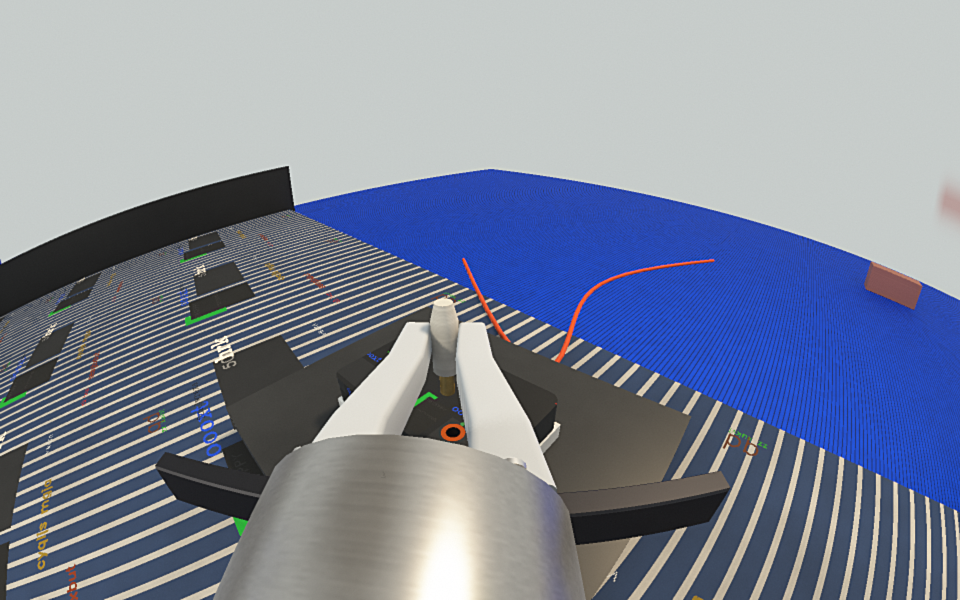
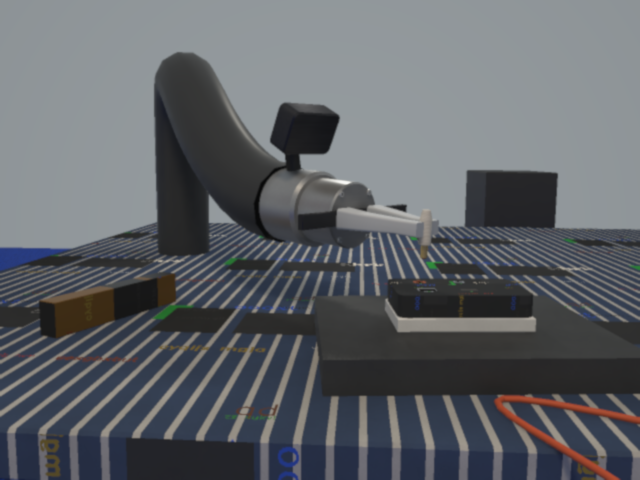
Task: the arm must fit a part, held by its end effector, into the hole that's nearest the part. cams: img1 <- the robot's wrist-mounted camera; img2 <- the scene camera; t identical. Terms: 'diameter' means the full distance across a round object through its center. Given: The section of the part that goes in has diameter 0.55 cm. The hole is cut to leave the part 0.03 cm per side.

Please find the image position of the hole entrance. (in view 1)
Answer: [453, 432]

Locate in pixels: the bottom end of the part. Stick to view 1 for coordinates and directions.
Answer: [447, 393]

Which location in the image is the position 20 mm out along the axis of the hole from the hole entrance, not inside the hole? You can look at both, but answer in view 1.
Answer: [449, 395]

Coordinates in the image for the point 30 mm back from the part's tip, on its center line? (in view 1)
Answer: [444, 323]

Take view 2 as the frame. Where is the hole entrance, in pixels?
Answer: [419, 282]

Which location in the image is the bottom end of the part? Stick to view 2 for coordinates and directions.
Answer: [423, 258]

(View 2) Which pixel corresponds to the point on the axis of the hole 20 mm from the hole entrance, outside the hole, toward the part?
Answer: [420, 256]

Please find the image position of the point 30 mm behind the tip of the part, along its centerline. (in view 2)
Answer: [425, 220]

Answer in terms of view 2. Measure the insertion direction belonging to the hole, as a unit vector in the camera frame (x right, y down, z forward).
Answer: [-0.01, 0.99, 0.12]

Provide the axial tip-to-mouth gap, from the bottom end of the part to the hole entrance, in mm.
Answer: 19.0 mm

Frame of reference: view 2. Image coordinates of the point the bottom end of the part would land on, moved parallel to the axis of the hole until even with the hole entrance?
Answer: [422, 282]

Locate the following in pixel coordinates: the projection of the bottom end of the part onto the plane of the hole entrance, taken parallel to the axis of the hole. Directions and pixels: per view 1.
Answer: [451, 427]

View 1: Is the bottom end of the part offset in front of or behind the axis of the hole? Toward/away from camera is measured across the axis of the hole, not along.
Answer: Behind

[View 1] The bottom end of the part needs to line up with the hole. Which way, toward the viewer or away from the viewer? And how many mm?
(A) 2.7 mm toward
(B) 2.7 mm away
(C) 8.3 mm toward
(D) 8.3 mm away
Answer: A

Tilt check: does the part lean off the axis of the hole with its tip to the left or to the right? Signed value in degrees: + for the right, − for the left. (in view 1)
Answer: -1

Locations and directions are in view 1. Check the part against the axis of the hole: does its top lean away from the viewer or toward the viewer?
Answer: Away

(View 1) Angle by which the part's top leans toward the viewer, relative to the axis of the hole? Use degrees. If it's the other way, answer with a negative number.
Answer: -3

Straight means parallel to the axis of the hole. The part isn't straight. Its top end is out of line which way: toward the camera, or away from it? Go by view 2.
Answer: toward

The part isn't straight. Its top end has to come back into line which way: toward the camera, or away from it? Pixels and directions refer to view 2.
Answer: away
